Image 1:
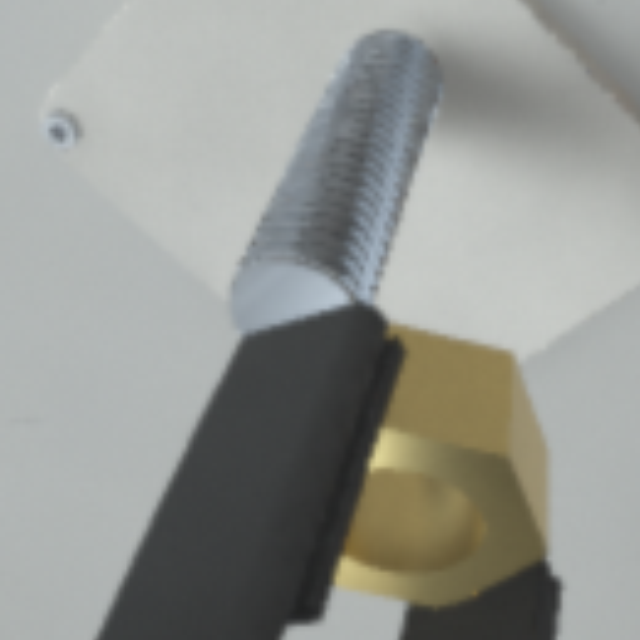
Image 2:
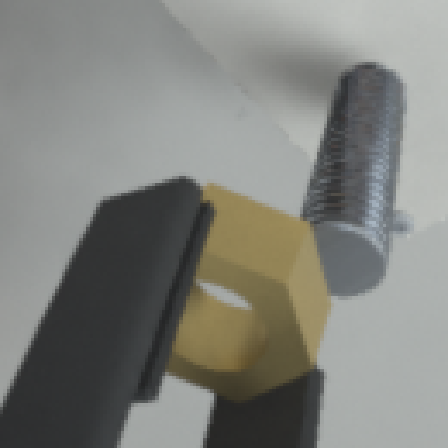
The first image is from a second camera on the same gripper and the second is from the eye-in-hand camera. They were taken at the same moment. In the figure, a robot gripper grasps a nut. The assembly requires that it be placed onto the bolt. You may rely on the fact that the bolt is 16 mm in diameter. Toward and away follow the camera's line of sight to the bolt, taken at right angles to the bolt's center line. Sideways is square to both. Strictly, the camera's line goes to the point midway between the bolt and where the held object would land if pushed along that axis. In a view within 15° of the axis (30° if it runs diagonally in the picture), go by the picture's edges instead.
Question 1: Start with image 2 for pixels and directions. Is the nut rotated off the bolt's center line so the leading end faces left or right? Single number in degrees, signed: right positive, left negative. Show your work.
Leading end at (237, 266)
10 mm back along its center line: (217, 310)
If it were straight, that would be at (221, 313)
The difference has a component of 4.8 px left
At about 7.35 px/mm, that's 4.8 / 7.35 = 0.7 mm
Its back end leans asin(0.7 / 10) = 4° that way, so its leading end points right
=> 4
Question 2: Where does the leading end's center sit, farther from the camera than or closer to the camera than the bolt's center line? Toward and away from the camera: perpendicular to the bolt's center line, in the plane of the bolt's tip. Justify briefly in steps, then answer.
Image 2: leading end at (237, 266), bolt at (338, 263)
Image 1: leading end at (410, 418), bolt at (294, 317)
Let g be the gap along the axis, d the offset away from image 2's camera, and s the offset to the right in image 2
s ≈ -14.5 mm
In image 2 it looks 3.4 mm out along the axis: 0.67 g + 0.74 d + 0.07 s = 3.4
In image 1 it looks 5.3 mm out along the axis: 0.68 g - 0.72 d + 0.15 s = 5.3
Solving: g = 8.8 mm, d = -2.0 mm
=> Closer
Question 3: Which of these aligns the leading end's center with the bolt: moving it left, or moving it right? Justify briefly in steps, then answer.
Leading end at (237, 266), bolt at (338, 263)
Gap along the axis ≈ 8.7 mm
Pushed straight on, it lands at (250, 229)
Its miss has a component of 93.5 px left
Scale that way ≈ 6.45 px/mm
Offset = 93.5 / 6.45 = 14.5 mm
=> Right
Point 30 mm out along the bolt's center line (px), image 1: (216, 533)
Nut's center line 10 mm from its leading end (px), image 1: (401, 494)
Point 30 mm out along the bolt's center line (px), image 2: (309, 413)
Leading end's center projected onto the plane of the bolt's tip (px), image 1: (422, 362)
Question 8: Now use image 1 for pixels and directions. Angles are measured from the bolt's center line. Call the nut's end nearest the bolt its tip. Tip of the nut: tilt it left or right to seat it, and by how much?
Right by 4°
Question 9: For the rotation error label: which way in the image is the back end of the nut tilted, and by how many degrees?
Right, 4°
